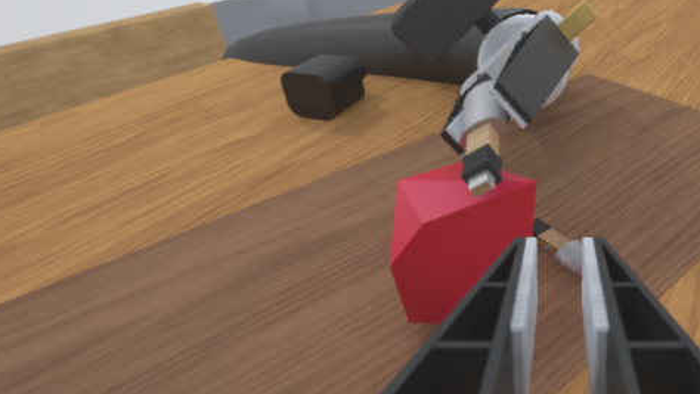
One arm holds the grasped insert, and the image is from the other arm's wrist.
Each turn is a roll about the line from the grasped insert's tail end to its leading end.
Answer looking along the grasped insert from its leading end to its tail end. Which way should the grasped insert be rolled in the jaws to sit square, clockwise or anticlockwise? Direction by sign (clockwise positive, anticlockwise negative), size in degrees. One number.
-10

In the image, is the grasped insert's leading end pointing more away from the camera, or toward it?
Toward

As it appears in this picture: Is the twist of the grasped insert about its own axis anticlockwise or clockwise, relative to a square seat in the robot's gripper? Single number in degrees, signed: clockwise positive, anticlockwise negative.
10
